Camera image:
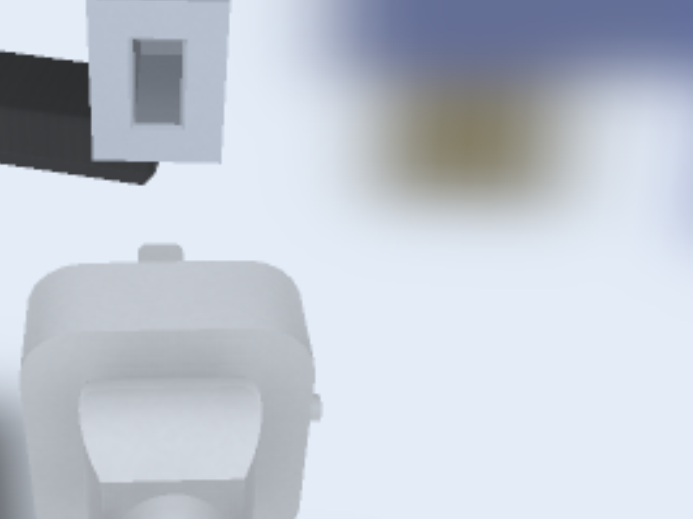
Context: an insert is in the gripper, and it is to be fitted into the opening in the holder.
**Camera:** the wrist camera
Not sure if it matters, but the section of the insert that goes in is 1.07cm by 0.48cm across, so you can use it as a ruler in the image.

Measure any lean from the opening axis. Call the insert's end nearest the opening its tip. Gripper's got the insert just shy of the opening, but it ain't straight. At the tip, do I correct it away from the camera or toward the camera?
Toward

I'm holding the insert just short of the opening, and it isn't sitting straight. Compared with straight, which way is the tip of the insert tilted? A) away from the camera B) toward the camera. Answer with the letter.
A

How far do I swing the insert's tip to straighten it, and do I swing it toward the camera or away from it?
4.1°, toward the camera

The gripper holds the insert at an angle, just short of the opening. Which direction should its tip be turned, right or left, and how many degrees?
Right, 3.2 degrees

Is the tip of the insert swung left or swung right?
It's swung left.

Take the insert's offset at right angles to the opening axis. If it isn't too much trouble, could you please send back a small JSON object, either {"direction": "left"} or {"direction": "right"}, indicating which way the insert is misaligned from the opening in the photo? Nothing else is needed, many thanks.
{"direction": "right"}

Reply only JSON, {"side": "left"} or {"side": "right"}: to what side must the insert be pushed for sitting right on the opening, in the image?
{"side": "left"}

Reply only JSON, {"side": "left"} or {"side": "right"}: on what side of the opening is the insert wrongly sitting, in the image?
{"side": "right"}

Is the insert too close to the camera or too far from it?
Too far
